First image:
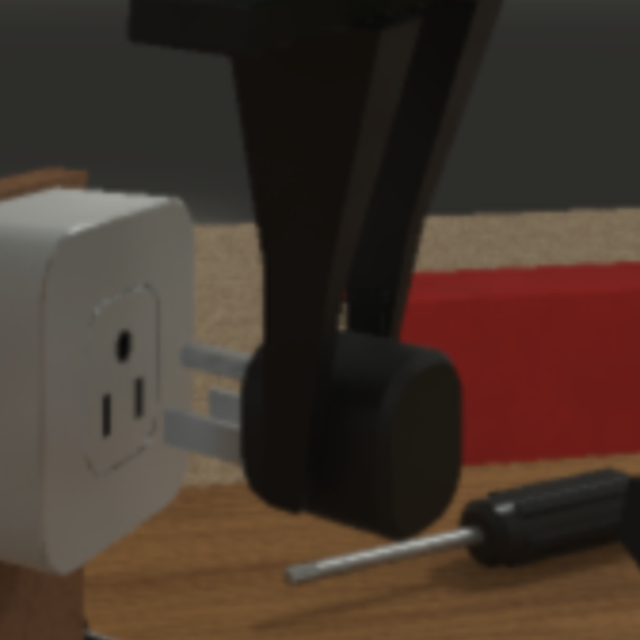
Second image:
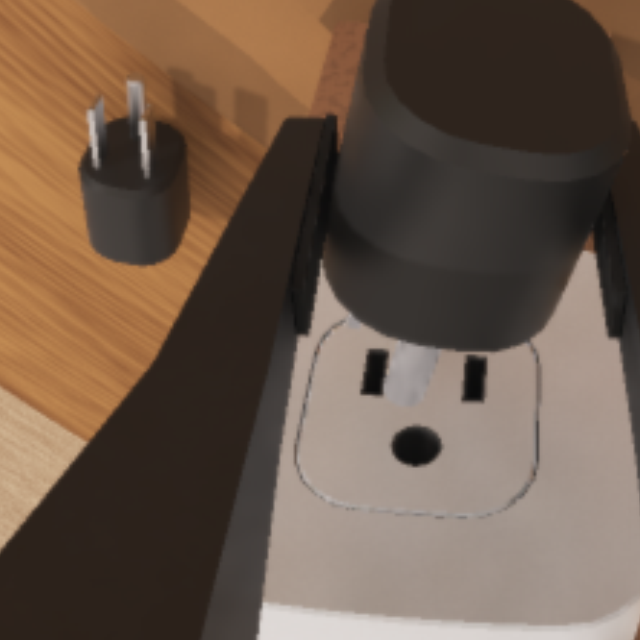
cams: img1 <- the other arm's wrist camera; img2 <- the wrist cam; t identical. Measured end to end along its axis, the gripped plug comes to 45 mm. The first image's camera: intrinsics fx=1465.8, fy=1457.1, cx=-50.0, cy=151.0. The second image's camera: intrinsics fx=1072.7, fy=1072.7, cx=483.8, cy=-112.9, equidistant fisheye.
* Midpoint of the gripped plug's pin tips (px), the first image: [187, 386]
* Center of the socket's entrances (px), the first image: [123, 378]
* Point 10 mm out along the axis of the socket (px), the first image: [175, 387]
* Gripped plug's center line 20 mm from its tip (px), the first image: [285, 411]
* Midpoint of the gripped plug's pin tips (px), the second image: [405, 352]
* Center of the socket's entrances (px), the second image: [421, 407]
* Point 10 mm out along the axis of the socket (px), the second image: [418, 360]
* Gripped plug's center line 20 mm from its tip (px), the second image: [442, 241]
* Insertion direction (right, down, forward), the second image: [-0.01, 0.89, 0.46]
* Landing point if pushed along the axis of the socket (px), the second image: [408, 406]
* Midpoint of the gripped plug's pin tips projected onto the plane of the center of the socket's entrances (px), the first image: [127, 376]
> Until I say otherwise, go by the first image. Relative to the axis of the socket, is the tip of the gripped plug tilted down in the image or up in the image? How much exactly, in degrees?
4° up
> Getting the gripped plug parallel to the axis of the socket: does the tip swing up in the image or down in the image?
Down
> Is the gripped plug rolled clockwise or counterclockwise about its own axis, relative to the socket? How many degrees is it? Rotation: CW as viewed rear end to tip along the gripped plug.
4° counterclockwise
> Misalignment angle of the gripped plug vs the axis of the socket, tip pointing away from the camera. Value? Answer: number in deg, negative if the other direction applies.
12
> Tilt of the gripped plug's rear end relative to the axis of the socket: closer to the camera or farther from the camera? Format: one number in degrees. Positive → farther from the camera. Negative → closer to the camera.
-12
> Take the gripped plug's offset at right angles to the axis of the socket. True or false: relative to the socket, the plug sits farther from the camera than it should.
True
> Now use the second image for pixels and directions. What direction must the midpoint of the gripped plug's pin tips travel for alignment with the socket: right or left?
Right
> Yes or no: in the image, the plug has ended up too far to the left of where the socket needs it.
Yes
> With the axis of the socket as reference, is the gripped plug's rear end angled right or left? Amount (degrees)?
13° right
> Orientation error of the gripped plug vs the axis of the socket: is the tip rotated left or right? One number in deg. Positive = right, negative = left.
-13
